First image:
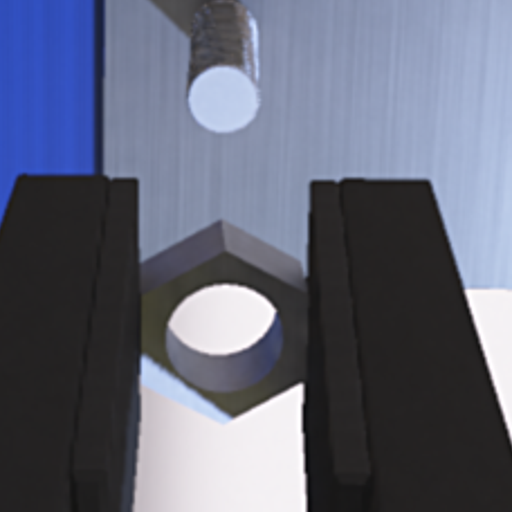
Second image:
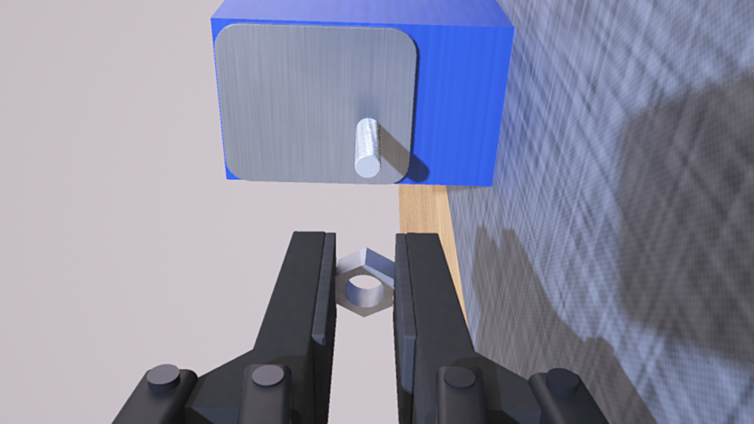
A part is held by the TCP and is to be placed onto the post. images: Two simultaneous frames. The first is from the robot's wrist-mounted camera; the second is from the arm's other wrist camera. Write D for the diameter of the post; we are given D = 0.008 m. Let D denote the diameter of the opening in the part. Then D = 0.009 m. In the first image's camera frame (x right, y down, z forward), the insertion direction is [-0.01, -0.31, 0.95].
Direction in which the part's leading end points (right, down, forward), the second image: [0.05, -0.51, 0.86]
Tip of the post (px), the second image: (367, 166)
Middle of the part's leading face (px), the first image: (220, 302)
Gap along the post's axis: 53.3 mm
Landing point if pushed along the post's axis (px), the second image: (367, 166)
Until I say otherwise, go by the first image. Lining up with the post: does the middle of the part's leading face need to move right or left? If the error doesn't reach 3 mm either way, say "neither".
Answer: neither
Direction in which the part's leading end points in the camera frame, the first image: [-0.07, -0.32, 0.95]
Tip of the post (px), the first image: (222, 99)
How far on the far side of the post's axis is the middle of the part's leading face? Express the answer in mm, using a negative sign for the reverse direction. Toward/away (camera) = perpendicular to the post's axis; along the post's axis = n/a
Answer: 0.2
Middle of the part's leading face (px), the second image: (366, 273)
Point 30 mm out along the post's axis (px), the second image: (367, 219)
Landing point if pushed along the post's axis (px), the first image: (223, 101)
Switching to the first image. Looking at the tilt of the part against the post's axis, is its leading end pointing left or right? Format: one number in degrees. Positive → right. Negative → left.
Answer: -3
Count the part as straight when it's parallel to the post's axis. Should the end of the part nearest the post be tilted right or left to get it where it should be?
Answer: right
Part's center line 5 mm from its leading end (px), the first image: (223, 329)
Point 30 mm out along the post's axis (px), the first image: (220, 198)
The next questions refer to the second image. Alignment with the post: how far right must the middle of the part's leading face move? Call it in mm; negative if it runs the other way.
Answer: 0.1
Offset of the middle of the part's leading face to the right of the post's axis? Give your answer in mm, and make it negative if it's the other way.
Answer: -0.1
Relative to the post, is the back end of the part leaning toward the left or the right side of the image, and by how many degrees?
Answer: Toward the left side, 3 degrees
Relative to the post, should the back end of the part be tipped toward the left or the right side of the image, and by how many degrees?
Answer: Toward the right side, 3 degrees
